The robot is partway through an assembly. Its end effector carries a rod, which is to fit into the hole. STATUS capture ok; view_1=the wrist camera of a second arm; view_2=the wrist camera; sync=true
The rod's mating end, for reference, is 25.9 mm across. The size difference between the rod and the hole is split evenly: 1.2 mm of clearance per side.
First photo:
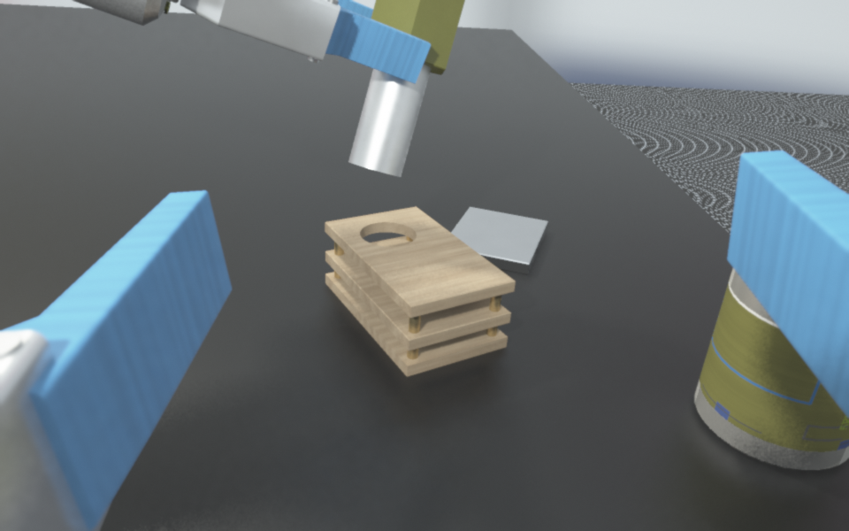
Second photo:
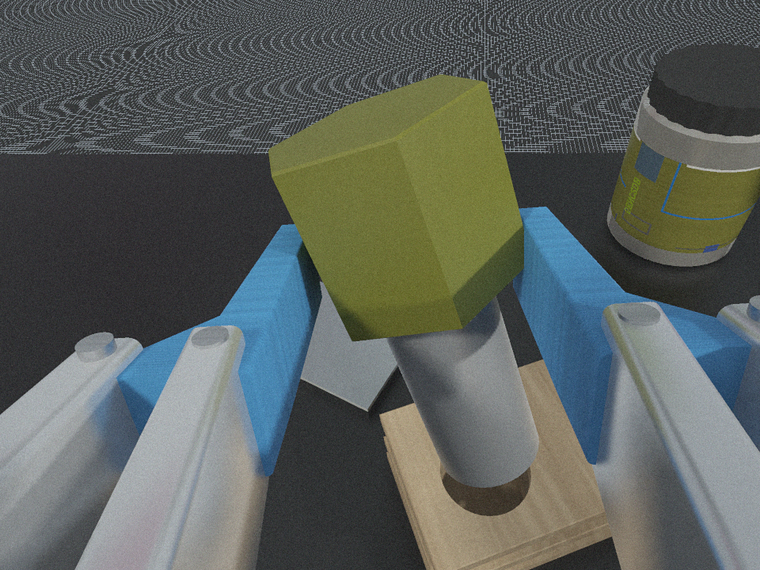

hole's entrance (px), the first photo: (388,233)
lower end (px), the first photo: (374,169)
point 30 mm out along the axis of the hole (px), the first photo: (390,177)
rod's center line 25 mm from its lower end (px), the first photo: (388,118)
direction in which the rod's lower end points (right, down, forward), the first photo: [-0.28, 0.95, 0.14]
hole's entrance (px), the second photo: (484,469)
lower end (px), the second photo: (487,444)
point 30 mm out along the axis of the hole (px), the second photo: (491,424)
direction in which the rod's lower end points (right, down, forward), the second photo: [0.35, 0.81, 0.46]
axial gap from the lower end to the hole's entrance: 33 mm
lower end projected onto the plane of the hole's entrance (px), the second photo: (481,493)
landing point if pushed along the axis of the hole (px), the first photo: (372,232)
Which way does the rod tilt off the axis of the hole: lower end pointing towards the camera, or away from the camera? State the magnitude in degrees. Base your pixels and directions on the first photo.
towards, 18°
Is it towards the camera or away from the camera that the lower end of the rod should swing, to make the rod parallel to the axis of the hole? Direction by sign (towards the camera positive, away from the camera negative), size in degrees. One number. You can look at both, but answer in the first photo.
-18
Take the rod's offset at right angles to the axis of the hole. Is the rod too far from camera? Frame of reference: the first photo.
Yes
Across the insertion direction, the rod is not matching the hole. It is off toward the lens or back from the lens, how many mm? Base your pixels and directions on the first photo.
Back from the lens, 1 mm.
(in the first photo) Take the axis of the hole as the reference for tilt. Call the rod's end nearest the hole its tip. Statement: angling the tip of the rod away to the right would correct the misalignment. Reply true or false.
true
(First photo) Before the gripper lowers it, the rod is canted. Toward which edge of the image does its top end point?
Right
